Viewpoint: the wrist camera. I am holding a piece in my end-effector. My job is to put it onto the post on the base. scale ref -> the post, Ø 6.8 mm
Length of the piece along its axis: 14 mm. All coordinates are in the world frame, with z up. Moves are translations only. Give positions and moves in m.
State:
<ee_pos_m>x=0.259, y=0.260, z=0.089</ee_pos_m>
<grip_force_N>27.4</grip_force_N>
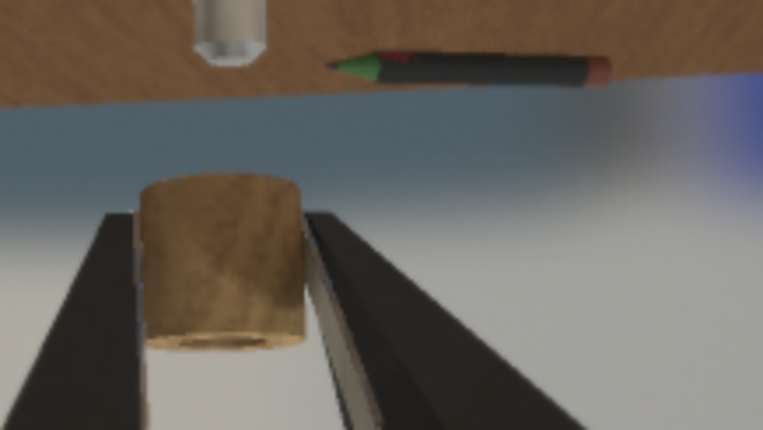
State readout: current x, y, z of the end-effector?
x=0.259, y=0.260, z=0.089
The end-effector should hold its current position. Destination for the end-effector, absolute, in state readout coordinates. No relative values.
x=0.259, y=0.260, z=0.089
